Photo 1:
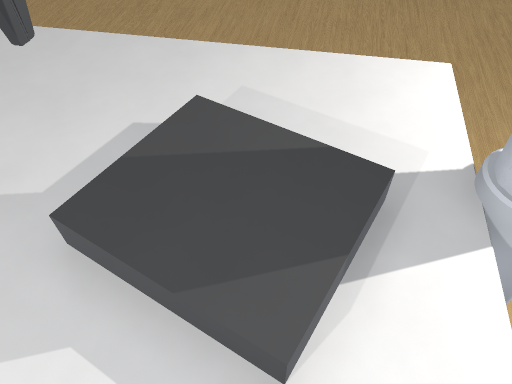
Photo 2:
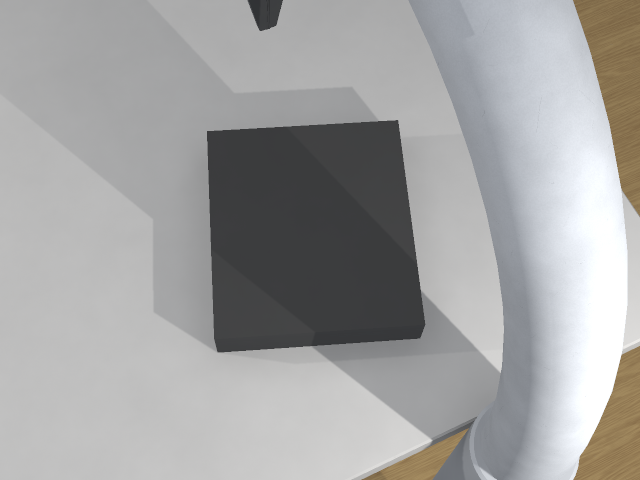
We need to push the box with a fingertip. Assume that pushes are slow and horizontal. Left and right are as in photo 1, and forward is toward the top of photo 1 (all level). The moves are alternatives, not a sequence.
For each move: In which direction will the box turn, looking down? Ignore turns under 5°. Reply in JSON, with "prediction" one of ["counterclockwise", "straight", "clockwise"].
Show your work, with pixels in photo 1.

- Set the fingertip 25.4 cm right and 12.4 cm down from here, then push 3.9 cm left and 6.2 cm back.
Center of mass: (230, 207)
Path: (366, 168) to (331, 224)
Looking along the push, its line passes 7.4 cm left of the center of mass.
Pushing on the left turns it clockwise.
Answer: {"prediction": "clockwise"}

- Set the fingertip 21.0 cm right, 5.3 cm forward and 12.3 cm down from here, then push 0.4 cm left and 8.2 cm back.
Center of mass: (230, 207)
Path: (312, 129) to (316, 192)
Looking along the push, its line passes 7.1 cm left of the center of mass.
Pushing on the left turns it clockwise.
Answer: {"prediction": "clockwise"}

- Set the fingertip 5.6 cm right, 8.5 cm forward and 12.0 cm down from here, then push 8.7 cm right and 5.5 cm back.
Center of mass: (230, 207)
Path: (161, 109) to (244, 143)
Looking along the push, its line passes 7.4 cm left of the center of mass.
Pushing on the left turns it clockwise.
Answer: {"prediction": "clockwise"}
